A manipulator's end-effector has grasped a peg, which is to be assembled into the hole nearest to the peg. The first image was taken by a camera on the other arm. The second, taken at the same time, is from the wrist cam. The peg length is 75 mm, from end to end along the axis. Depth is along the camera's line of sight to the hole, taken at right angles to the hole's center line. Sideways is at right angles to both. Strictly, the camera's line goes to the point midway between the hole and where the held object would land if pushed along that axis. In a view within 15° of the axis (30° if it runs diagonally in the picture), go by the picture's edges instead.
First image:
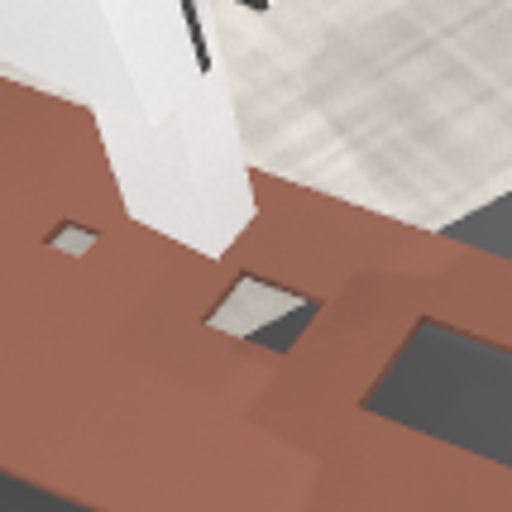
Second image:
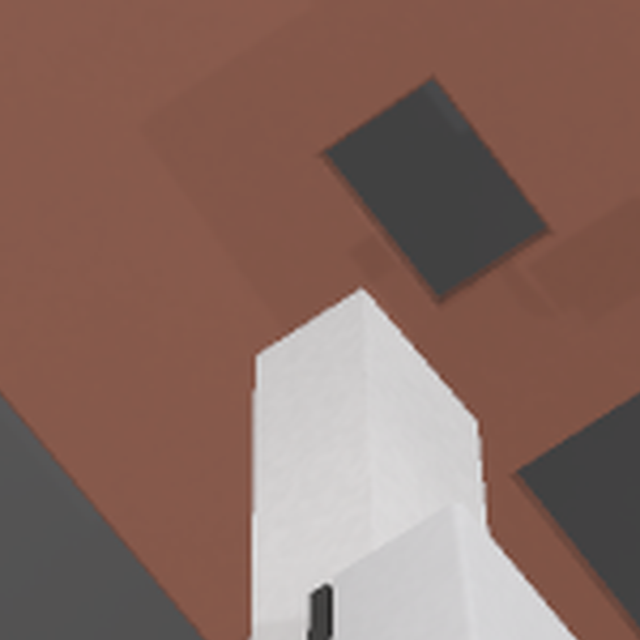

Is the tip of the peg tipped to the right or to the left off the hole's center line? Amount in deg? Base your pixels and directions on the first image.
6° left

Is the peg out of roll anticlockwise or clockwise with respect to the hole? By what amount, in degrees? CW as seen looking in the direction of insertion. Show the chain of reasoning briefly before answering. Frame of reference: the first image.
Across its tip, its midline runs from [172, 238] to [213, 191]
Matched to the hole, that would run from [173, 238] to [213, 191]
So it's rolled about 1° clockwise
Answer: 1° clockwise

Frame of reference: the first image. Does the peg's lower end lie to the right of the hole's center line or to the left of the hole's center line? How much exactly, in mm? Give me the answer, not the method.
2.5 mm left

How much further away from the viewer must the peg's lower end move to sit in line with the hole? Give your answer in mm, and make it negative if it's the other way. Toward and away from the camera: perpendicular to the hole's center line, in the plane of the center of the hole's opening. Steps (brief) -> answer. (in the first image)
The first image: tip at [193, 214], hole at [262, 310]
The second image: tip at [367, 389], hole at [434, 195]
Let g be the gap along the axis, d the offset away from the first image's camera, and s the offset to the right in the first image
s ≈ -2.5 mm
In the first image it looks 12.0 mm out along the axis: 0.65 g + 0.76 d + 0.01 s = 12.0
In the second image it looks 11.0 mm out along the axis: 0.37 g - 0.92 d - 0.11 s = 11.0
Solving: g = 21.9 mm, d = -2.9 mm
Answer: +2.9

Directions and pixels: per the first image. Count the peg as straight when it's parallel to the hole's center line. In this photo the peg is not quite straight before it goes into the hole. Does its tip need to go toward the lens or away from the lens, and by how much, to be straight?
Toward the lens, 8°

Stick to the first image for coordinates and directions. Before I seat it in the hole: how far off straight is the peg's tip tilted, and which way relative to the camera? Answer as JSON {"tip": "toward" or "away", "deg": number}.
{"tip": "away", "deg": 8}
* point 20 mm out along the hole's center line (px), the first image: [212, 198]
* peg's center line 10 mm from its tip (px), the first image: [176, 156]
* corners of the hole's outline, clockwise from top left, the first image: [240, 268], [325, 300], [284, 353], [198, 320]
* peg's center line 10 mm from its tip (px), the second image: [371, 495]
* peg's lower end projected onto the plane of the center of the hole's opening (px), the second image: [393, 238]
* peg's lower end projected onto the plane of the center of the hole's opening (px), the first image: [249, 335]

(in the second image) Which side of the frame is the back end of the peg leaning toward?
Right

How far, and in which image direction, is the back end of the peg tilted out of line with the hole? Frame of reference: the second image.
7° to the right

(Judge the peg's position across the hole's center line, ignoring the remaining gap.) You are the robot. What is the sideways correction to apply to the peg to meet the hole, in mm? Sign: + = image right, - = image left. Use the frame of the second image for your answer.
+2.1 mm
